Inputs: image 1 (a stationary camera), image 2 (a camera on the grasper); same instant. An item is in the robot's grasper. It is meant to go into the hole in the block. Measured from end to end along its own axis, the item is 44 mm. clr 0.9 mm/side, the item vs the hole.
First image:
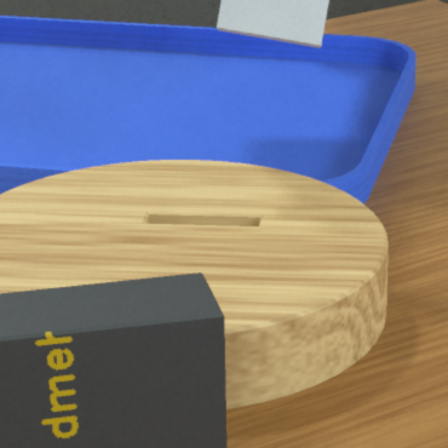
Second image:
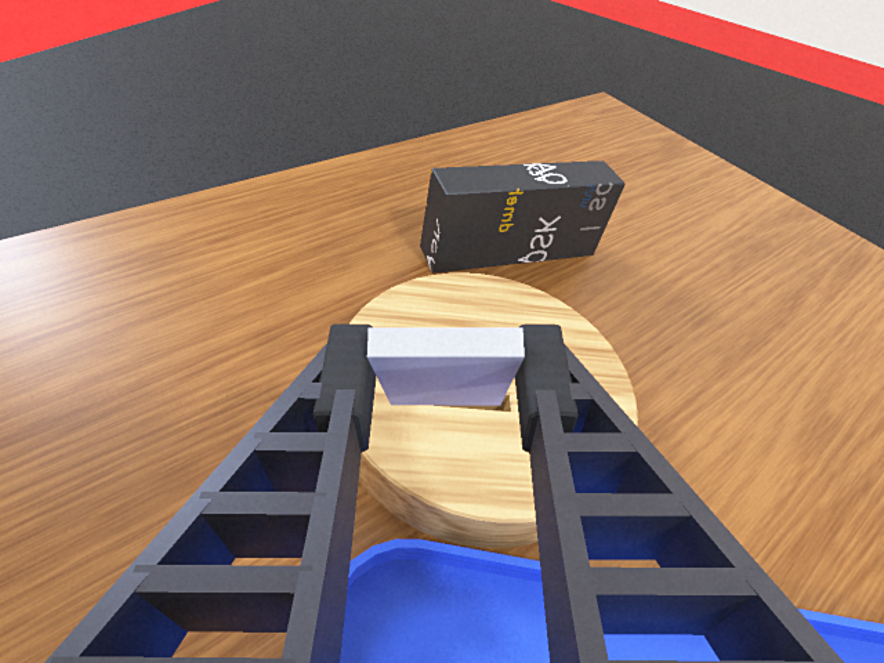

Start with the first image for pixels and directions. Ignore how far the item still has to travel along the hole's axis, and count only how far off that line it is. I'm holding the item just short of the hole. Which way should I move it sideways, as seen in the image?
Left.

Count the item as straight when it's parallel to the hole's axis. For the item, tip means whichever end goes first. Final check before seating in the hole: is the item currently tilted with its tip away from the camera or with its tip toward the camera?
It is tilted with its tip 23° toward the camera.

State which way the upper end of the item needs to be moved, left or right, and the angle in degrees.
Left, 11 degrees

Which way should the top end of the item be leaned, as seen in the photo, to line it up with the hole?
Left

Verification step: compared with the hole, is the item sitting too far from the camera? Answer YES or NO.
YES
